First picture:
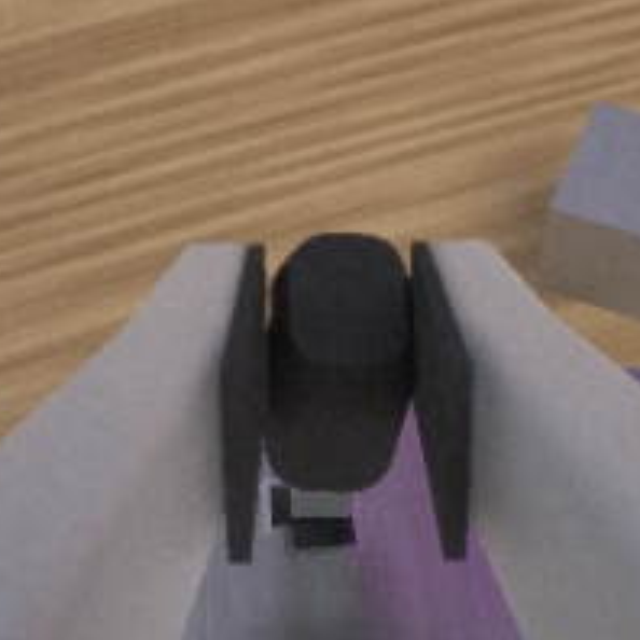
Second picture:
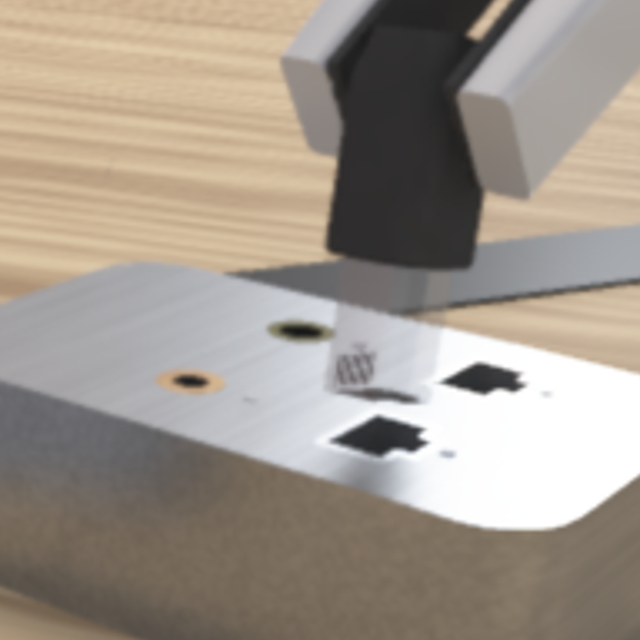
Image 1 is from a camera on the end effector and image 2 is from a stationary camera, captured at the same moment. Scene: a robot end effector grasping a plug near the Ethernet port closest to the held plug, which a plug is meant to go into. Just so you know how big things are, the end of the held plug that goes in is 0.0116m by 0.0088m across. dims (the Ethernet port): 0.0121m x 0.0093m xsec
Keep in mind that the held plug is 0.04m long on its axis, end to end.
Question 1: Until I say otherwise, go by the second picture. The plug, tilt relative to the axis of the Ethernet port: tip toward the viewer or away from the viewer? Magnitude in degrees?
toward, 12 deg
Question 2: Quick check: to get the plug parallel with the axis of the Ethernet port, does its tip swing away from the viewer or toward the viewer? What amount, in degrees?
away, 12 deg
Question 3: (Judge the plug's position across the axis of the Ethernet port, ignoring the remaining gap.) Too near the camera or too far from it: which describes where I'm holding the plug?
Too near the camera.
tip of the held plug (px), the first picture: [320, 469]
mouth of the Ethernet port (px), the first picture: [320, 502]
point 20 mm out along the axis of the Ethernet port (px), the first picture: [318, 399]
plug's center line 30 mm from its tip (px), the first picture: [339, 349]
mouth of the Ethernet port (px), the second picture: [379, 435]
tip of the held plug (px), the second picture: [376, 394]
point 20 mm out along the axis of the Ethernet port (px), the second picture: [397, 265]
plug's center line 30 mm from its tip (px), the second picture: [420, 124]
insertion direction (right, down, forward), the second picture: [-0.04, 0.93, 0.37]
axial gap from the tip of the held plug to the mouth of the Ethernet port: 0.52 cm
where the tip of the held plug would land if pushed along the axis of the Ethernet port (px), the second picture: [372, 438]
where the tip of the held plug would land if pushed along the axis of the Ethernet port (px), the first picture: [320, 493]
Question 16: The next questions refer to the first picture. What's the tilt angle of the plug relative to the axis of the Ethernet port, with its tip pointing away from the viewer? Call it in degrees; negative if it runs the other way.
12
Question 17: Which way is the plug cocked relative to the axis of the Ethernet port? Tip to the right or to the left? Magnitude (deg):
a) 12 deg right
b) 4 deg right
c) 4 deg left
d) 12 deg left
c
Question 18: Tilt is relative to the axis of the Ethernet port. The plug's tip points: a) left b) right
a
